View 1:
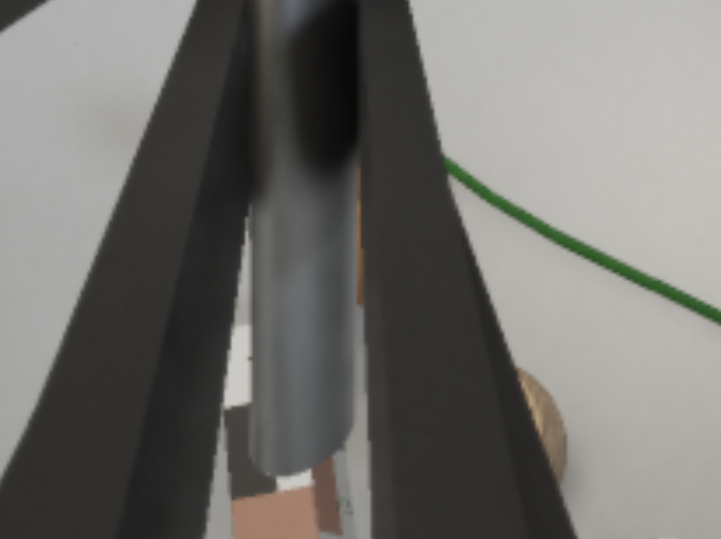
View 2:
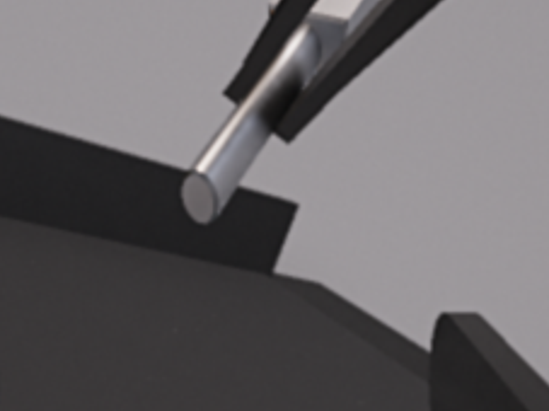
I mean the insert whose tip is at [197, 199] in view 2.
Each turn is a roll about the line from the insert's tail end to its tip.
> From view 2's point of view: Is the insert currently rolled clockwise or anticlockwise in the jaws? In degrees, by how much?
anticlockwise, 32°
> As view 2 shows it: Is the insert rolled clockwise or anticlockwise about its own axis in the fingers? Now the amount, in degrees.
anticlockwise, 32°
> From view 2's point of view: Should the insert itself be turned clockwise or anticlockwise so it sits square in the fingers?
clockwise
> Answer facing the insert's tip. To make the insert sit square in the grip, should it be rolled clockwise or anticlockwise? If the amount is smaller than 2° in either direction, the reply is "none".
clockwise
